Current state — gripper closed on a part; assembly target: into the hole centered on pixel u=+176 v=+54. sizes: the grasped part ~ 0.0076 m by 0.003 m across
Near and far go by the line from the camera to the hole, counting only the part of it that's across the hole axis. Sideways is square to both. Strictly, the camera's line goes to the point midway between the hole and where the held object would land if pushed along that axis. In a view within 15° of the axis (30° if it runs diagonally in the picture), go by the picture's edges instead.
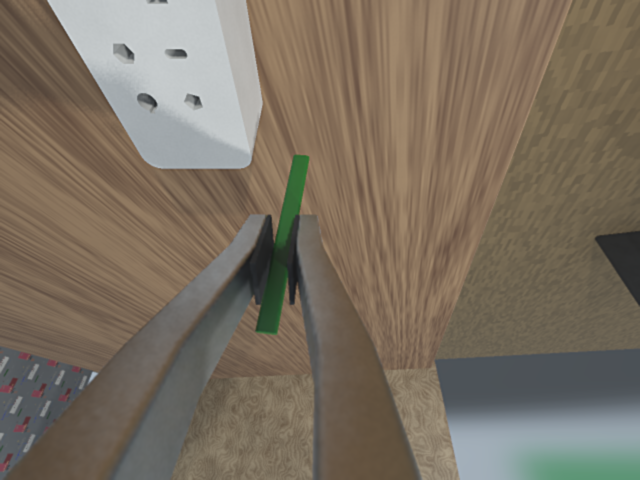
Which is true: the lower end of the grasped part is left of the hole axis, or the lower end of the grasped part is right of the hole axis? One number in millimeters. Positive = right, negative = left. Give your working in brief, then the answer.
Tip at (301,156), hole at (176,54)
Gap along the axis ≈ 3.9 mm
Pushed straight in, it lands at (301,151)
Its miss has a component of 143.6 px right
Scale that way ≈ 2.61 px/mm
Offset = 143.6 / 2.61 = 55.0 mm
Answer: 55.0

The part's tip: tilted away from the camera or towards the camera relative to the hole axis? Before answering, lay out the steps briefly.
Tip at (301,156)
50 mm back along its center line: (281,255)
If it were straight, that would be at (296,247)
The difference has a component of 13.7 px away from the camera
At about 1.62 px/mm, that's 13.7 / 1.62 = 8.5 mm
Its back end leans asin(8.5 / 50) = 10° that way, so its tip points towards the camera
Answer: Towards

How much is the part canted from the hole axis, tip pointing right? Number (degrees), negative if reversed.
4

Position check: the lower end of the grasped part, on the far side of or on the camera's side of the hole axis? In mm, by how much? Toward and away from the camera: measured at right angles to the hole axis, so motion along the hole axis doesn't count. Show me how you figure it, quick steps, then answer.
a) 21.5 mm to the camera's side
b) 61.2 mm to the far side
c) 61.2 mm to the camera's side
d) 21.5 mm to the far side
Tip at (301,156), hole at (176,54)
Gap along the axis ≈ 3.9 mm
Pushed straight in, it lands at (301,151)
Its miss has a component of 46.8 px away from the camera
Scale that way ≈ 2.18 px/mm
Offset = 46.8 / 2.18 = 21.5 mm
Answer: d

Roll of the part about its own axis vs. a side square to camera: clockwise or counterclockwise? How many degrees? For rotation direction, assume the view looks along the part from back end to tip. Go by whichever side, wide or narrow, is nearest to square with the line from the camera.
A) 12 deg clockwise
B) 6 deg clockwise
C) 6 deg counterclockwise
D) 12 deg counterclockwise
D

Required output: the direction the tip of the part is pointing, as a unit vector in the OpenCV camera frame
[0.12, -0.88, 0.46]

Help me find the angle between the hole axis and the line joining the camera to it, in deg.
31

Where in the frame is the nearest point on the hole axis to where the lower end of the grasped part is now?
(172,59)
